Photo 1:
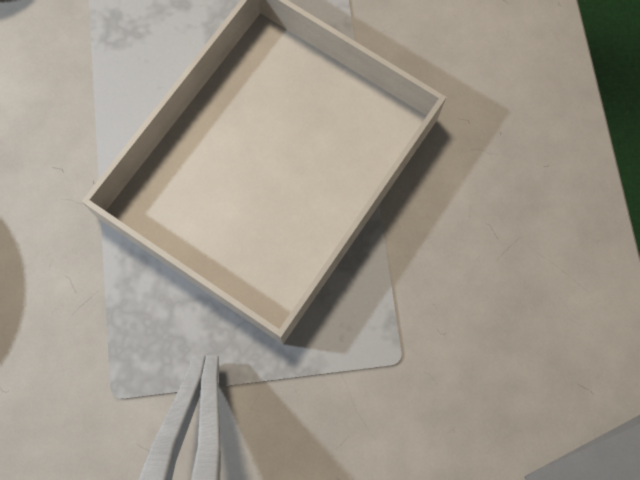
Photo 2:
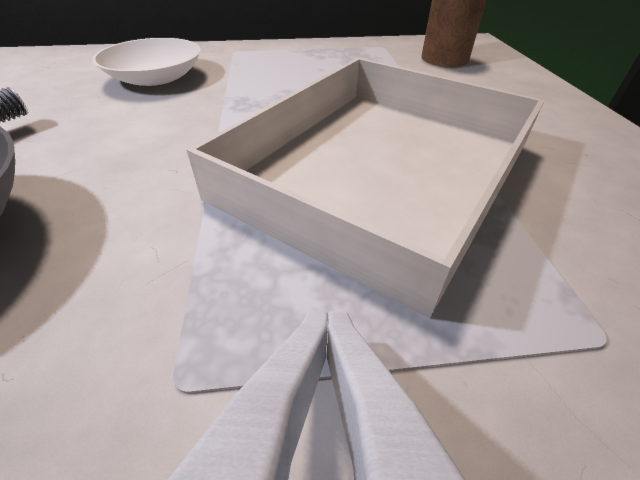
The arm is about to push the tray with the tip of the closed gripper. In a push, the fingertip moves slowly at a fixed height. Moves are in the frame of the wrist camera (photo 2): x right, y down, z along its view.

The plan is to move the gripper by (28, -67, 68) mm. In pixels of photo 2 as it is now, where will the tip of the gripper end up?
(367, 199)

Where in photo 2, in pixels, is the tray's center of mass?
(381, 157)

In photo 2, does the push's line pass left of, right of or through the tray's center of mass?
Through it

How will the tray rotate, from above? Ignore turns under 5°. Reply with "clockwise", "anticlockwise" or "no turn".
no turn
